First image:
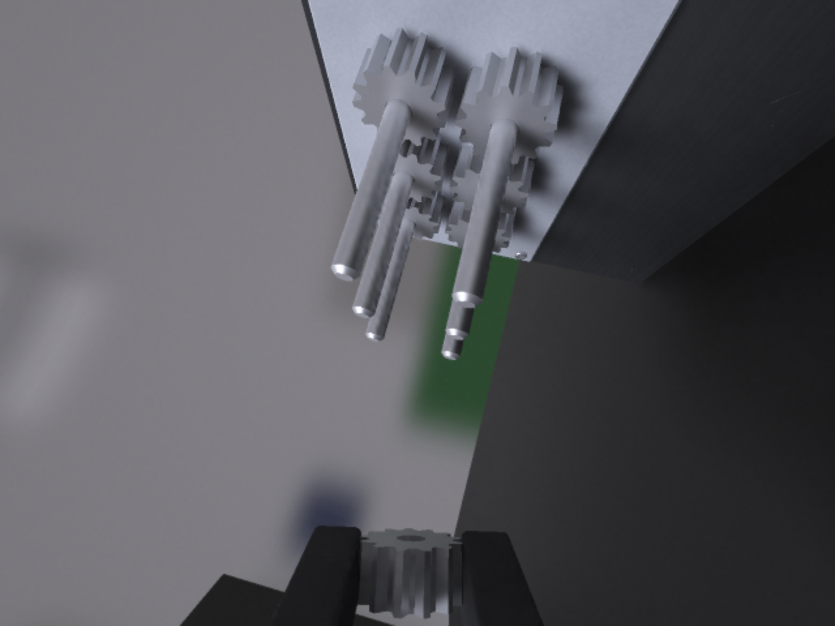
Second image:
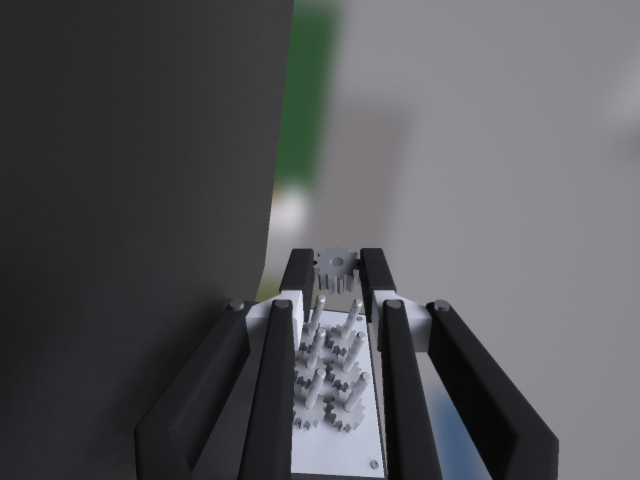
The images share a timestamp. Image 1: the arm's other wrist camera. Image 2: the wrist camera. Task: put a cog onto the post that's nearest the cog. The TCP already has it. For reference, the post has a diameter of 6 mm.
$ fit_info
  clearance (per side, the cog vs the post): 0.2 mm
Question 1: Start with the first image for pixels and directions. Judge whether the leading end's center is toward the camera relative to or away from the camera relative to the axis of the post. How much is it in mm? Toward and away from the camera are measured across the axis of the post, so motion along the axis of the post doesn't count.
away, 0.8 mm

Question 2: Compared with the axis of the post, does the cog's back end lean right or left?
right

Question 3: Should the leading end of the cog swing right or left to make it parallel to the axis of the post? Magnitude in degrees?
right, 12.0 degrees

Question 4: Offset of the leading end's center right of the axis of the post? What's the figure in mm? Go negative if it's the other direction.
0.0
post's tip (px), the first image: (456, 337)
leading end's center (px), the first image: (411, 538)
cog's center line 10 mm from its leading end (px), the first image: (409, 592)
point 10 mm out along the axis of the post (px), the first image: (447, 376)
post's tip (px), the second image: (321, 330)
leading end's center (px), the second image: (337, 277)
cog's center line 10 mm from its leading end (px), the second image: (336, 262)
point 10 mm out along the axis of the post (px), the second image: (324, 321)
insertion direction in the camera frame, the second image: [-0.17, 0.74, 0.65]
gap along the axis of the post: 46.1 mm
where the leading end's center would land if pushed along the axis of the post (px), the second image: (321, 329)
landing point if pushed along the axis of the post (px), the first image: (455, 338)
